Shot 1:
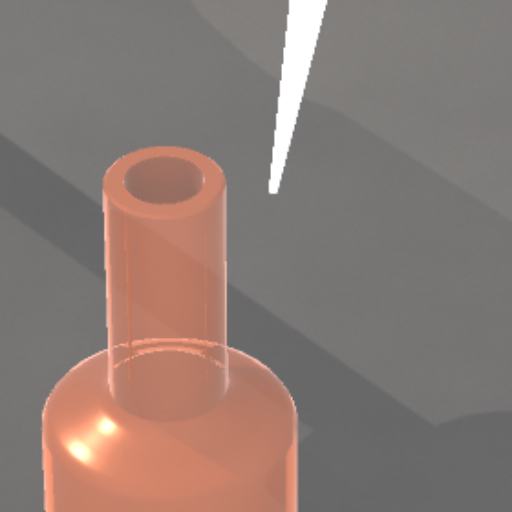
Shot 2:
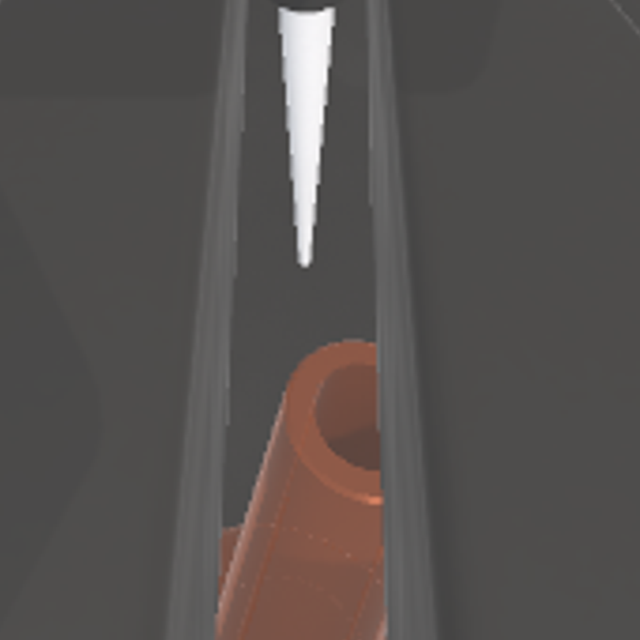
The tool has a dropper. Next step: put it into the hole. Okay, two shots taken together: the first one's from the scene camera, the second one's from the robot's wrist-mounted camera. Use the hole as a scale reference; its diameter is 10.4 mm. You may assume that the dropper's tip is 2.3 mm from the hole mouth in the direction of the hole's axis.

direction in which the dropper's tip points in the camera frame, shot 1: [-0.12, 0.87, 0.48]
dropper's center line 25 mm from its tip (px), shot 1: (305, 15)

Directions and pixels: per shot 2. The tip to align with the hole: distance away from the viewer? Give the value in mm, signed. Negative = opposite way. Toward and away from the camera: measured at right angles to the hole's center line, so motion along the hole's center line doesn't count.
-11.0

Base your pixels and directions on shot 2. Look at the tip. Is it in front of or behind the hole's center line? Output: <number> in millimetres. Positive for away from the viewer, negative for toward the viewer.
11.0

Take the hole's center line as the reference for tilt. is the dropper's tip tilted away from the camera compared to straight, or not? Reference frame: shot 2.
yes

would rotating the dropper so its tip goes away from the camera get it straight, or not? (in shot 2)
no
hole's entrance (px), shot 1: (164, 180)

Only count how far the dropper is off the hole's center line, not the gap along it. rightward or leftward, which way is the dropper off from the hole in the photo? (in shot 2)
leftward

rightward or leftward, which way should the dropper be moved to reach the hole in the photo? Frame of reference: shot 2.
rightward

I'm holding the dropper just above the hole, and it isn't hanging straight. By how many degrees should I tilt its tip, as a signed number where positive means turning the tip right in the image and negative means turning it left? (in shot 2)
-12°

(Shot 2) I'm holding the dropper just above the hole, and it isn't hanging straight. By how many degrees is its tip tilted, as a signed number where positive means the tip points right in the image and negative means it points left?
12°
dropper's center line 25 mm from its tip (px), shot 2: (306, 57)
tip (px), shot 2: (304, 261)
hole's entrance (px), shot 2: (369, 415)
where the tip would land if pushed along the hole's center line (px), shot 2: (299, 278)
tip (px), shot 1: (272, 191)
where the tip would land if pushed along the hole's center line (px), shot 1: (273, 206)

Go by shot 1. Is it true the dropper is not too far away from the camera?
Yes

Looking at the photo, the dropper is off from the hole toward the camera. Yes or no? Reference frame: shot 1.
Yes
